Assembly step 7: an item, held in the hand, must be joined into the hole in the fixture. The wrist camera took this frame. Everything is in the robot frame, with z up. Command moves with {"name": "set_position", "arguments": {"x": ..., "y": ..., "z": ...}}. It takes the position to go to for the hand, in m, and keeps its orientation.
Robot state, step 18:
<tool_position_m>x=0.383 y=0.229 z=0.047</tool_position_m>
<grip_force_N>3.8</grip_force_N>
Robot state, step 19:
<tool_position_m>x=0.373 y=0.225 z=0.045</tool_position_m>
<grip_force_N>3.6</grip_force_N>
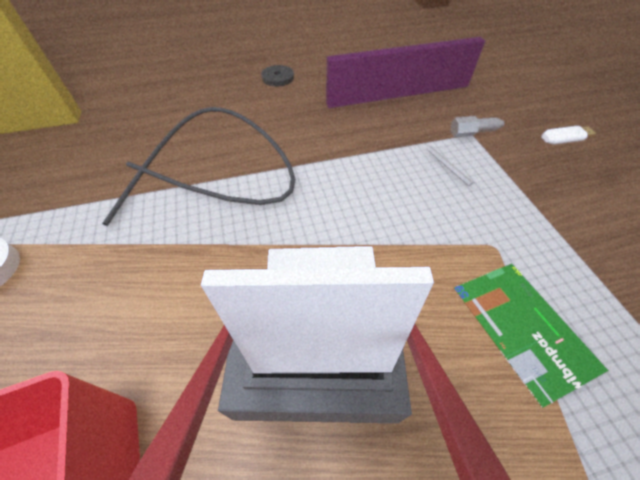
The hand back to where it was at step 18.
{"name": "set_position", "arguments": {"x": 0.383, "y": 0.229, "z": 0.047}}

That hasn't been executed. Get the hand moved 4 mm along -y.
{"name": "set_position", "arguments": {"x": 0.373, "y": 0.221, "z": 0.045}}
